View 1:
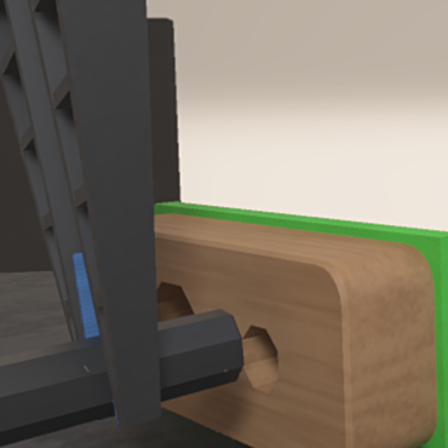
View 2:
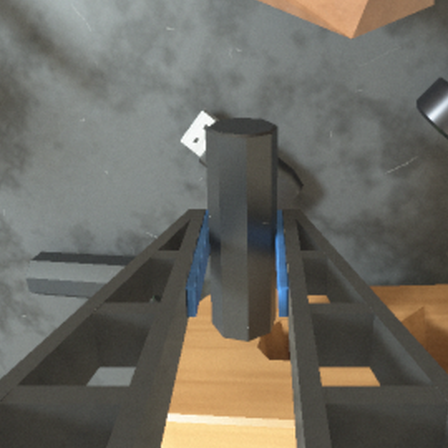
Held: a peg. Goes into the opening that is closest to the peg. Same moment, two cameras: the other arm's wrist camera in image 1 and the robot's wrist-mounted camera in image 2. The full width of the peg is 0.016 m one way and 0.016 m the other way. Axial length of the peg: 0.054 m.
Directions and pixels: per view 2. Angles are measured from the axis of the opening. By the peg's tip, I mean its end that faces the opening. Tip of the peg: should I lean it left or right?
Right.
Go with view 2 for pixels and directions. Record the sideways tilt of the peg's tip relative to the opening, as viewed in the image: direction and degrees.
Left, 10.5°
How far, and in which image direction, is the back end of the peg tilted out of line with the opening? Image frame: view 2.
10.5° to the right
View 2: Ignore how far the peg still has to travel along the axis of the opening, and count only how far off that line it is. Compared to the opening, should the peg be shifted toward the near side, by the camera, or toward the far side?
Toward the far side, 5 mm.
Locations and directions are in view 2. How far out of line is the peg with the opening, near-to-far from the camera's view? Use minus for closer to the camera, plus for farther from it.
-5 mm
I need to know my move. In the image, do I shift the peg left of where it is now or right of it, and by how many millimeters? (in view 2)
Right of it, 10 mm
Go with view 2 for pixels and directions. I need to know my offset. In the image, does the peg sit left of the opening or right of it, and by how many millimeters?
Left of it, 10 mm
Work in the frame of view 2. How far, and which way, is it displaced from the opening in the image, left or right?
10 mm left
